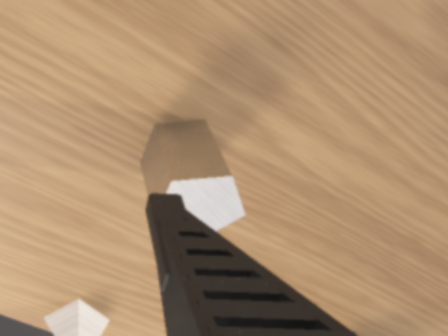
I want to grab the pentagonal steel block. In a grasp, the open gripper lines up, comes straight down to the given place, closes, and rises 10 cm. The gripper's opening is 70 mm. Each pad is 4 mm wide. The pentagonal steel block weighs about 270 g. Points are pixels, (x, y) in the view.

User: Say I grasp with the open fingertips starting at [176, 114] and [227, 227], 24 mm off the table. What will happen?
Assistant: It's held firmly, and lifts cleanly.
